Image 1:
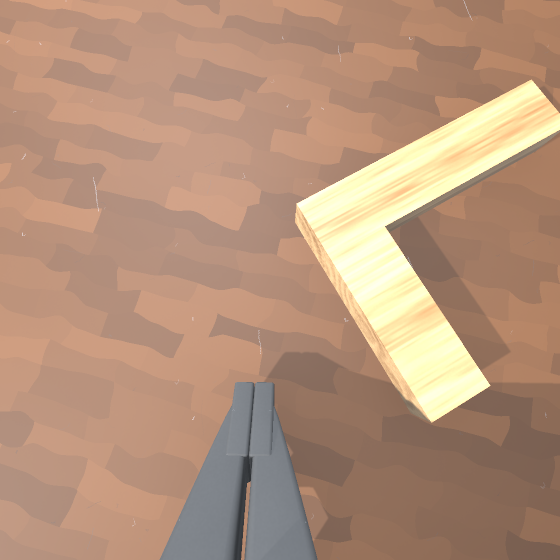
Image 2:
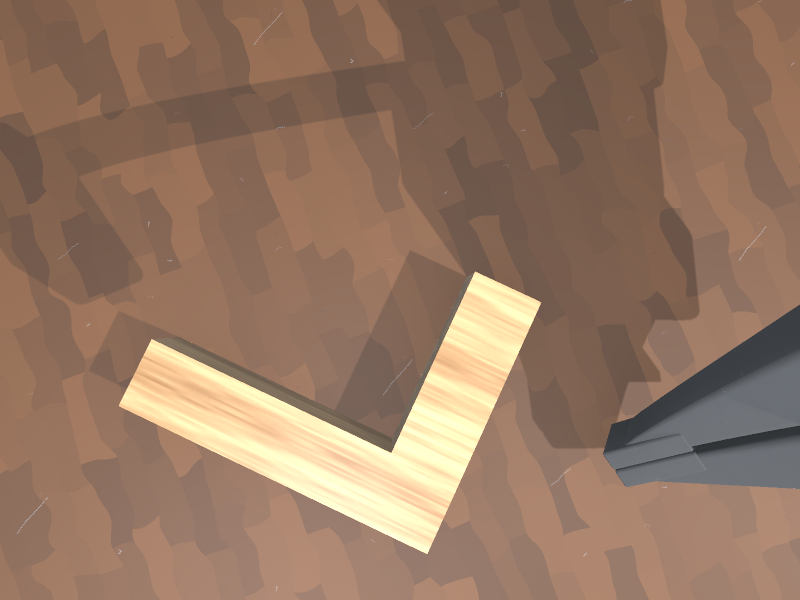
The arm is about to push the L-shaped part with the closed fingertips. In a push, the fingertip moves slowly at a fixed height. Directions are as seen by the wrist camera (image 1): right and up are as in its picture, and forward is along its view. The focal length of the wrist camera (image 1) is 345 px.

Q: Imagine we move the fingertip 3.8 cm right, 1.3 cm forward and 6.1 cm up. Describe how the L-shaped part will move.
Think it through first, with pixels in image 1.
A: The push goes from (255, 396) to (346, 245).
In image 1, it goes mostly up.
The center of mass is at (416, 226).
The push's line passes left of the center of mass.
Pushing up, left of the center of mass, turns it clockwise.
Answer: It slides, and turns clockwise by about 10° (seen from above).
